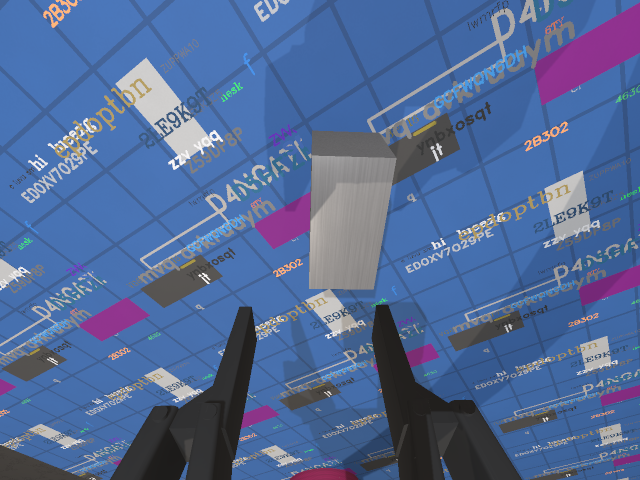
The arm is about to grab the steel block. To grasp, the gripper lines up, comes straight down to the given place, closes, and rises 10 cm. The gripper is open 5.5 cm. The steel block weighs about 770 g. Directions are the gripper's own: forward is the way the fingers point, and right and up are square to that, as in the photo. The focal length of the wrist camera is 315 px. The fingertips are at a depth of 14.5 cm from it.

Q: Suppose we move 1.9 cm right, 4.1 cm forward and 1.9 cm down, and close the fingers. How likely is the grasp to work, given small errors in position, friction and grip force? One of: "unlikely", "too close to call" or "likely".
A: unlikely

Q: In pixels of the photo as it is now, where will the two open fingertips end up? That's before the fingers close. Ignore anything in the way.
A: [299, 292] and [390, 291]

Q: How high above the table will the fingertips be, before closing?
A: 2.3 cm

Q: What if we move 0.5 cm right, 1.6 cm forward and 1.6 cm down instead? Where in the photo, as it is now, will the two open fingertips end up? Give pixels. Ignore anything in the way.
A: [271, 321] and [374, 320]

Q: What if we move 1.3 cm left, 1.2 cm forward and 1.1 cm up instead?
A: [227, 288] and [344, 287]
